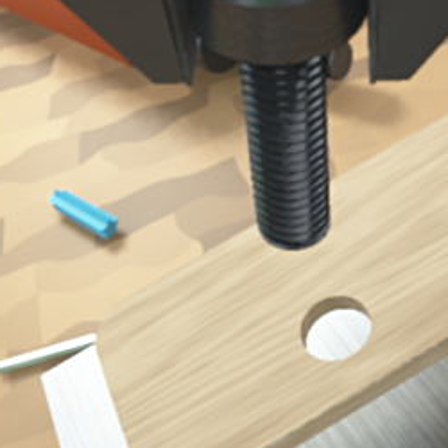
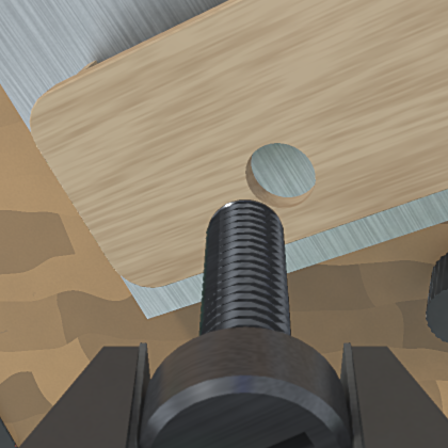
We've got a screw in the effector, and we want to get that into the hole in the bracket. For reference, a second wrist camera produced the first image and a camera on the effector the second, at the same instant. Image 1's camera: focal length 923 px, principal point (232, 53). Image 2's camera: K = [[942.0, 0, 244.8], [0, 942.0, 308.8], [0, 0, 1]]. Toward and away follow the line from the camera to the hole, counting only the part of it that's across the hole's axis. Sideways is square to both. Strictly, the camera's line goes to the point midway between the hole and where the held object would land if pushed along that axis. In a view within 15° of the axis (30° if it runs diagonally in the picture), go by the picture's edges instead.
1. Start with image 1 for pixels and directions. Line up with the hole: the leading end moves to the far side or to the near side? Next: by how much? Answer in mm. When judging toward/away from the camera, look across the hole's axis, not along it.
3.4 mm to the near side

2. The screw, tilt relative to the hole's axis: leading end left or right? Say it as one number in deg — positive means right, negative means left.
-13

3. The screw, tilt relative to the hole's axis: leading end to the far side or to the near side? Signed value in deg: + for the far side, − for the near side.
4

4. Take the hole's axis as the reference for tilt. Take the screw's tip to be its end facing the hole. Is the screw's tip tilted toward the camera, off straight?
No.
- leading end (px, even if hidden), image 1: (293, 222)
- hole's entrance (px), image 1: (335, 326)
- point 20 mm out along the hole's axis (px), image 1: (311, 276)
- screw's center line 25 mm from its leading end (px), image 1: (287, 138)
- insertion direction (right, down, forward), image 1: [0.32, 0.73, 0.61]
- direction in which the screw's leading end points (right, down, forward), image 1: [0.09, 0.77, 0.64]
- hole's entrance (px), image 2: (280, 176)
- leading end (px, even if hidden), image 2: (245, 232)
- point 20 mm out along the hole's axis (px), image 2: (261, 216)
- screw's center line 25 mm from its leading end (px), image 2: (245, 298)
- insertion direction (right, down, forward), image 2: [0.23, -0.54, 0.81]
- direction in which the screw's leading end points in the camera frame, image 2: [0.00, -0.54, 0.84]
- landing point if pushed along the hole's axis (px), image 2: (279, 162)
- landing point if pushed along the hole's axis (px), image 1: (334, 313)

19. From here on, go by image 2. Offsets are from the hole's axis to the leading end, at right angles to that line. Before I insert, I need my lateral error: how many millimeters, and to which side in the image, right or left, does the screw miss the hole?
1.5 mm, left

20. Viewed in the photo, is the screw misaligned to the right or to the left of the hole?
Left
